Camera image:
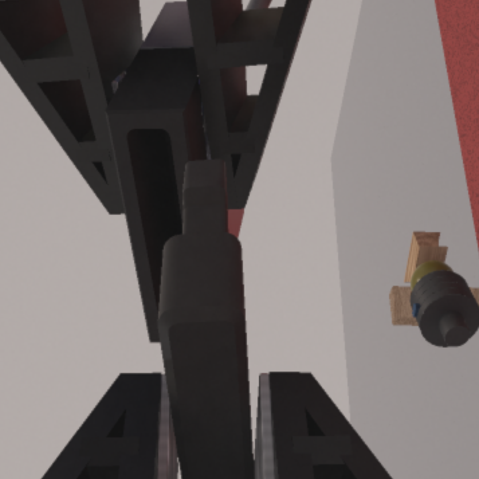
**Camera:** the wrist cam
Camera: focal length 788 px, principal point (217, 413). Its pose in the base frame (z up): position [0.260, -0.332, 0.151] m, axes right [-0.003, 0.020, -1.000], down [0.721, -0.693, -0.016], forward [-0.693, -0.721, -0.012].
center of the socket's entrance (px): (164, 241)
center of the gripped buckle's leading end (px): (214, 268)
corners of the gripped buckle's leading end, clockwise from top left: (184, 161), (225, 158), (238, 356), (205, 358)
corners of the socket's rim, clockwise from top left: (125, 129), (169, 128), (197, 333), (161, 333)
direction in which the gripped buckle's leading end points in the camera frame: [-0.01, -0.70, 0.71]
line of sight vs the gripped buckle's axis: 34 degrees
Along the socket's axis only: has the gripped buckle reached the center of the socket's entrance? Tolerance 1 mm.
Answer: no
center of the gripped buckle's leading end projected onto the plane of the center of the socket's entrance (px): (228, 212)
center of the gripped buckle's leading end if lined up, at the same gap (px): (145, 297)
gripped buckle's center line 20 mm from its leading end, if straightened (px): (189, 364)
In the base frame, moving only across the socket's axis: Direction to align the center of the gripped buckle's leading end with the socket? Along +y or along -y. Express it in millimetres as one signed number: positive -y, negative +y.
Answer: 6.3
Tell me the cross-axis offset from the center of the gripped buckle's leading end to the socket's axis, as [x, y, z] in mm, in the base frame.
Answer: [-1.4, -6.3, 9.9]
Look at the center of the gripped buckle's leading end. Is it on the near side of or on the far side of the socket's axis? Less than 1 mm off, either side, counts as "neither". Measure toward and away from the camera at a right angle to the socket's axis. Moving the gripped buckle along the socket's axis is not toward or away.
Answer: near side
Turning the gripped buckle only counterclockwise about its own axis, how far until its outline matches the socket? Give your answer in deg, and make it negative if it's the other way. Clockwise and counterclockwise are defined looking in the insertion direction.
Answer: 1
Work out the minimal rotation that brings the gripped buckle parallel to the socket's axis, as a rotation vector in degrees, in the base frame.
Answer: [0, -9, -1]
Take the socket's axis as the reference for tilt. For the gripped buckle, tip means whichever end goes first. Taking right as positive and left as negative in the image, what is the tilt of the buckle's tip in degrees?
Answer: -8°
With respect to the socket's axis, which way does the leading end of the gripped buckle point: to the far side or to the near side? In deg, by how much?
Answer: 3 degrees to the far side
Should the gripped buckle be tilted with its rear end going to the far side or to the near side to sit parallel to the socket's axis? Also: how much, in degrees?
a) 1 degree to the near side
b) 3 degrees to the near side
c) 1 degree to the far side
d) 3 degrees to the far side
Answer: d
